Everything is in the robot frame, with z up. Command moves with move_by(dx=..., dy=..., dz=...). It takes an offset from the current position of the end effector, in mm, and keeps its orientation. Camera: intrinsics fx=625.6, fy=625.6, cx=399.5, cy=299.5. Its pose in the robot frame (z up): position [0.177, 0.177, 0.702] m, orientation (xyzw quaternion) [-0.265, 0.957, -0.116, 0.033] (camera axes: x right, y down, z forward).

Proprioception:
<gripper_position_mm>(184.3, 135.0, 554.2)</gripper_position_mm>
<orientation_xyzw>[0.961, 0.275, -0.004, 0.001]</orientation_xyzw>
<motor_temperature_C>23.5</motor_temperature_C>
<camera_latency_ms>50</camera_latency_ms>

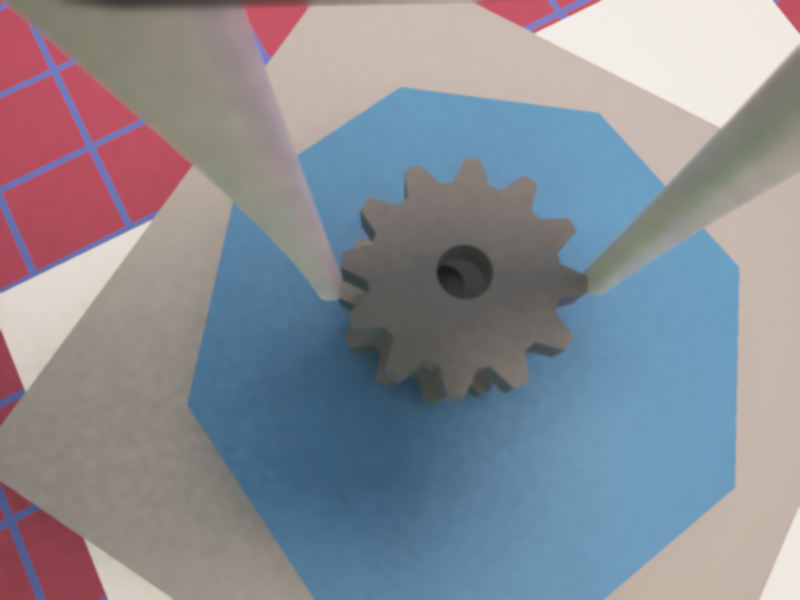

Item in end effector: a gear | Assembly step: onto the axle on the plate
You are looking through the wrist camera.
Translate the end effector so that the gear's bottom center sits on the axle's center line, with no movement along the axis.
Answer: move_by(dx=4.0, dy=0.4, dz=0.0)
